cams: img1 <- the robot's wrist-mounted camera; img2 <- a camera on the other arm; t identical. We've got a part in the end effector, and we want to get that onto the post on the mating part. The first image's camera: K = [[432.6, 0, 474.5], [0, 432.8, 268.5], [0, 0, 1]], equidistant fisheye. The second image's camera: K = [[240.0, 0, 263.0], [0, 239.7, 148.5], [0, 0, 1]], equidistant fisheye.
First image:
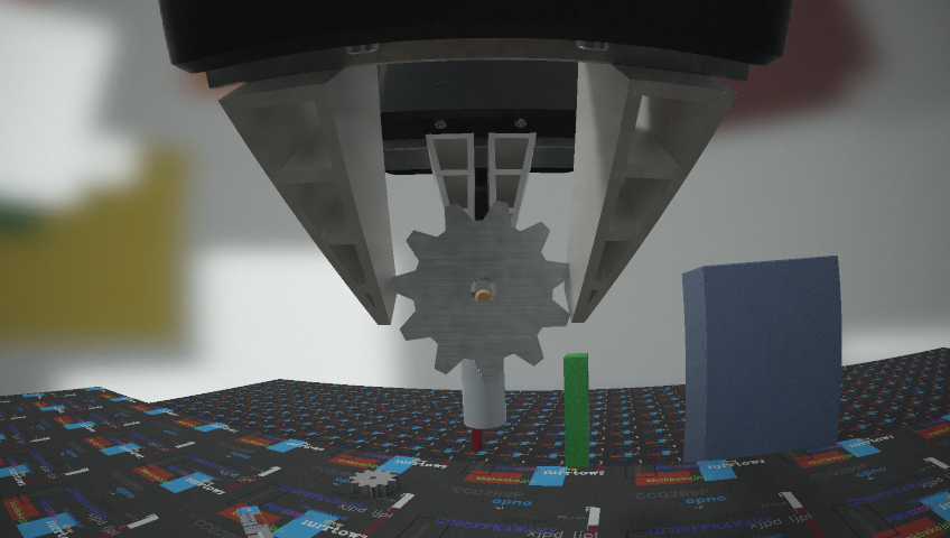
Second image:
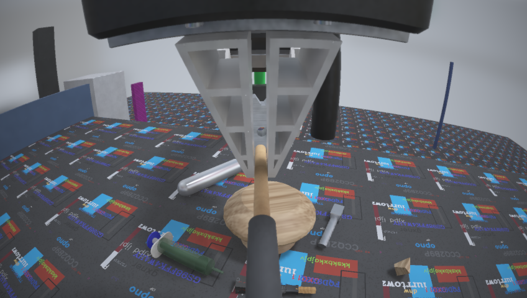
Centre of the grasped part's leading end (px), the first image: (480,291)
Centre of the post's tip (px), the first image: (483,298)
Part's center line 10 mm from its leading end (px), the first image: (483,290)
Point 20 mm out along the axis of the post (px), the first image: (484,297)
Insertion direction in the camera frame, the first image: [0.01, 0.09, 1.00]
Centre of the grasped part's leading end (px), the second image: (261,131)
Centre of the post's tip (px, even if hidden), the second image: (260,148)
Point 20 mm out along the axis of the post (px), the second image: (260,135)
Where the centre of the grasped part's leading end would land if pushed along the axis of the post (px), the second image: (262,146)
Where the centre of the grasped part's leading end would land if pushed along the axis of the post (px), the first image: (480,294)
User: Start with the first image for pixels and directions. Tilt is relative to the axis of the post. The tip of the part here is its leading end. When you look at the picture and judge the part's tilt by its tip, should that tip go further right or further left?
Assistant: The tip should go further right.
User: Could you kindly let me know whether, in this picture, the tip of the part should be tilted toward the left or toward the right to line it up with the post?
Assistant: The tip should be tilted toward the right.
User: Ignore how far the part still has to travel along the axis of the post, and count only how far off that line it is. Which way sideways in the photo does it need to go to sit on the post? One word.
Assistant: right
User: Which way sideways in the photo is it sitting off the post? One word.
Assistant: left
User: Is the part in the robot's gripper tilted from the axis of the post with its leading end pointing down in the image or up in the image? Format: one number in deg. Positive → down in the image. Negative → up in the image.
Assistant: 0
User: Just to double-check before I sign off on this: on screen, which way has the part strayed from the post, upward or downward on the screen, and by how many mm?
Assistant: Upward, 1.4 mm
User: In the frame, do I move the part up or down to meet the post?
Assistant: down
